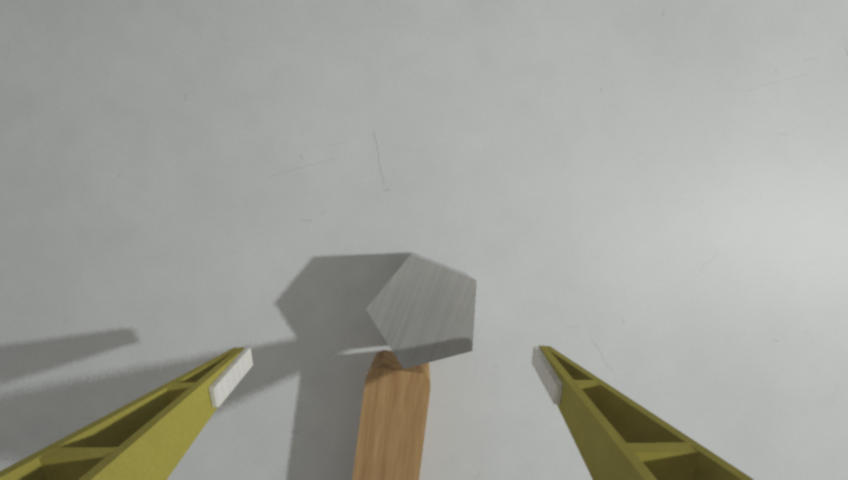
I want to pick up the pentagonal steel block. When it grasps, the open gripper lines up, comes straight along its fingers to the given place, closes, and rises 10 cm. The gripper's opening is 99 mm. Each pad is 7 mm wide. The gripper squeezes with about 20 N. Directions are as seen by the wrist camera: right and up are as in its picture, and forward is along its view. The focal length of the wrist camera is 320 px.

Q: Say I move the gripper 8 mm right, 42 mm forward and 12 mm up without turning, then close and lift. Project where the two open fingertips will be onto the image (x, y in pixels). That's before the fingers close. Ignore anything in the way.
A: (316, 299) and (520, 298)

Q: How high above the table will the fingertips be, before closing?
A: 8 mm

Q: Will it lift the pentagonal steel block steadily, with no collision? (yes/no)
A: yes
